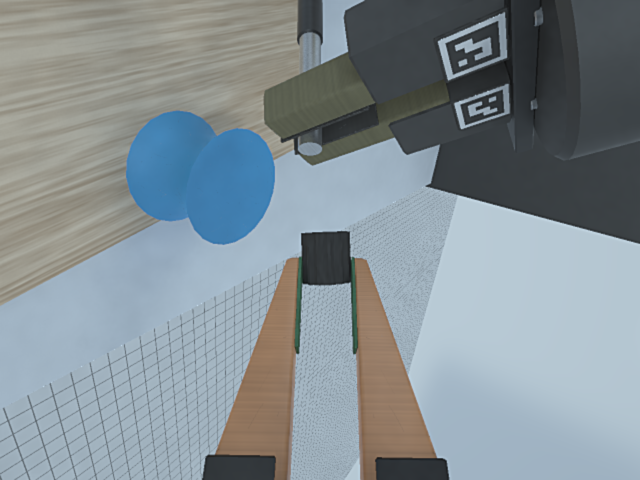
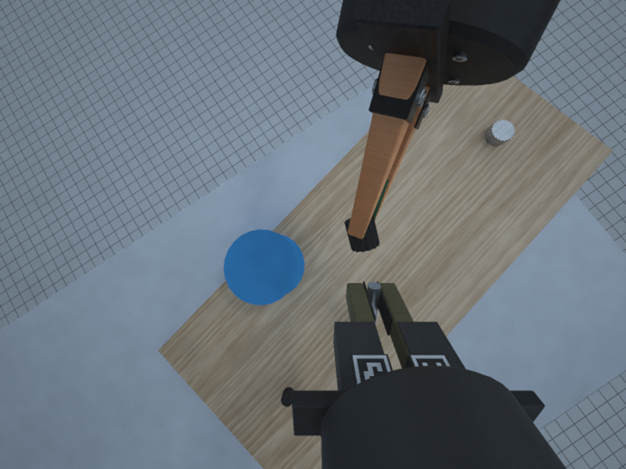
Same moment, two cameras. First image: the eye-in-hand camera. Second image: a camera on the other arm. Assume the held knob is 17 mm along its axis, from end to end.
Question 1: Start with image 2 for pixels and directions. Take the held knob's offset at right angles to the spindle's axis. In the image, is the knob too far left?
Yes

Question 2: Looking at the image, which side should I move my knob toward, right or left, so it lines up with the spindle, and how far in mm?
Right, 7.7 mm

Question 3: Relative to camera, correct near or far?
Far

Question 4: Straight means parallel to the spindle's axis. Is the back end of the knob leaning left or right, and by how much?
Left, 18°
